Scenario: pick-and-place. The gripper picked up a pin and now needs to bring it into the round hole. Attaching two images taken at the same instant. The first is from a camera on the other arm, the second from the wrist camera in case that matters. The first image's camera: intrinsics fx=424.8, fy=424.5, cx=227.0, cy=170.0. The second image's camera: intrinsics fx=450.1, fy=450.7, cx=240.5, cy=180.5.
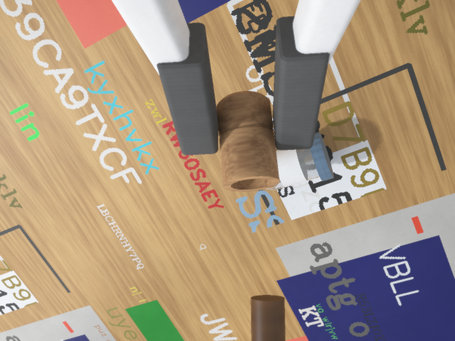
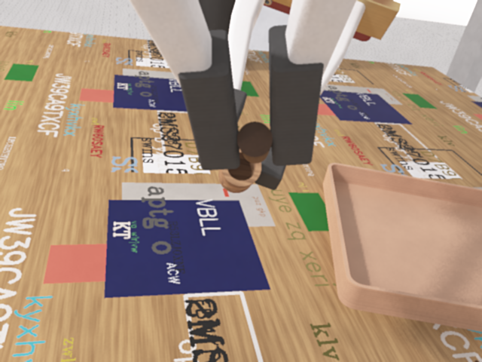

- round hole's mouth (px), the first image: (251, 184)
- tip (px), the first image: (267, 297)
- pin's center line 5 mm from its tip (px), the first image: (268, 319)
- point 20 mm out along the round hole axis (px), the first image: (258, 261)
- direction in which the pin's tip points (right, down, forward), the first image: [-0.01, -0.99, 0.11]
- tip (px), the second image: (255, 150)
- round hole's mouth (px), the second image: (241, 166)
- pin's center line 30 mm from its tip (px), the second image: (254, 141)
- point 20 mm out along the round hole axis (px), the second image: (247, 156)
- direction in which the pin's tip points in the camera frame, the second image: [0.04, 0.00, 1.00]
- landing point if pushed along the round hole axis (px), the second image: (245, 166)
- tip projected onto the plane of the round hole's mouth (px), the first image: (255, 183)
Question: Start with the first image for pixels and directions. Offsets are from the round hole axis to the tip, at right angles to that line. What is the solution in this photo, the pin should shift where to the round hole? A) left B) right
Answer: A
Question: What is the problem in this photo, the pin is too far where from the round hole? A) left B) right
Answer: B
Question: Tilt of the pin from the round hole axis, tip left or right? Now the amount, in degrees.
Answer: right, 5 degrees
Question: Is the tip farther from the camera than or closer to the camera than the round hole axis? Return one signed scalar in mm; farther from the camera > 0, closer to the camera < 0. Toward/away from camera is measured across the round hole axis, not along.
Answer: -1
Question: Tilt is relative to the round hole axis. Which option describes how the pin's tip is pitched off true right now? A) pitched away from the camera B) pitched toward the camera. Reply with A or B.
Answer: B
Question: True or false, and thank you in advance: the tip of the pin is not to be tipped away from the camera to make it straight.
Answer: False
